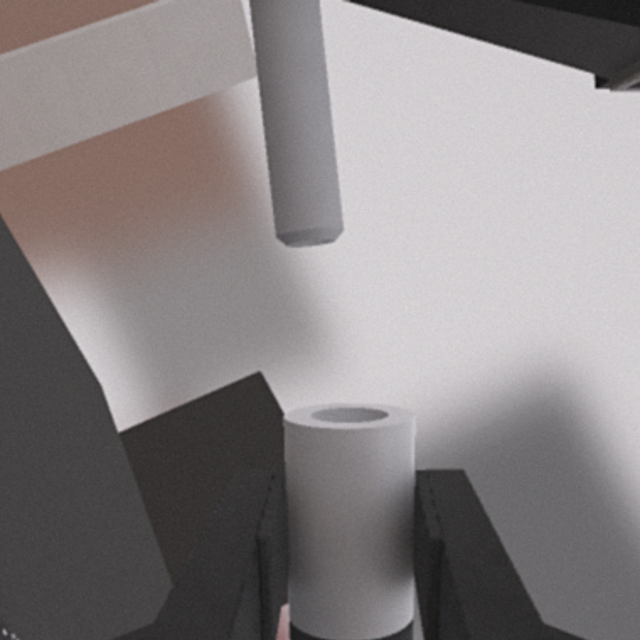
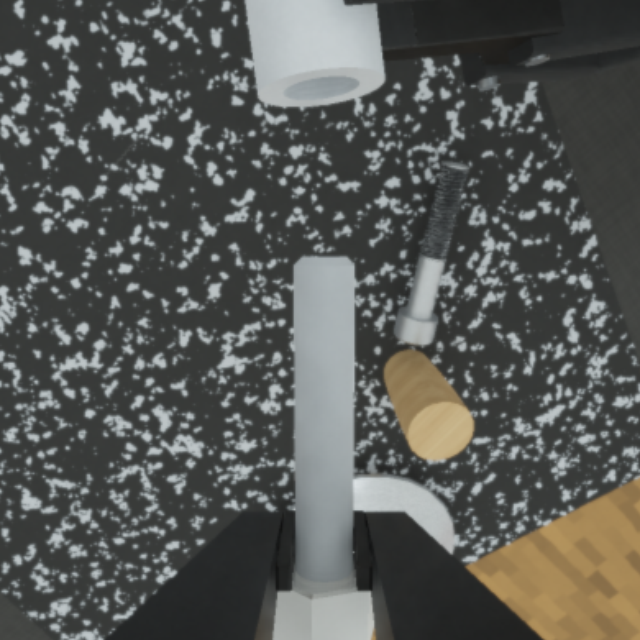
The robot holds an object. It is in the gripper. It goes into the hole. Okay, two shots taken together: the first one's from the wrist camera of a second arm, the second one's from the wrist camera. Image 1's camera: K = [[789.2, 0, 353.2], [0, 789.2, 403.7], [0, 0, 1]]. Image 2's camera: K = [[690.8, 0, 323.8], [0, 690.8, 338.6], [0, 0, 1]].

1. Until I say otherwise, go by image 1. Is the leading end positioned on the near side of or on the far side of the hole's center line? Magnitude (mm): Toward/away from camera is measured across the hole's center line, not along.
1.0 mm to the far side
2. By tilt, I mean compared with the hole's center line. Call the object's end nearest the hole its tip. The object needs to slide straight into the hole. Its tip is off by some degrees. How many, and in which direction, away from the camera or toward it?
5.8 degrees, toward the camera.
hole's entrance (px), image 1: (349, 414)
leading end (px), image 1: (311, 243)
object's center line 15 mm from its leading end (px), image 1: (298, 128)
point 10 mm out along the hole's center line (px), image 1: (348, 342)
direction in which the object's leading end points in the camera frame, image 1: [0.11, 0.99, 0.08]
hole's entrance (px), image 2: (321, 88)
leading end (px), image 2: (324, 256)
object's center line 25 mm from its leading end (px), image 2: (324, 419)
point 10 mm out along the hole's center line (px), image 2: (330, 160)
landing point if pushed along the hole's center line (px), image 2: (303, 99)
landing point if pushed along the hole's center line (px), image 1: (314, 413)
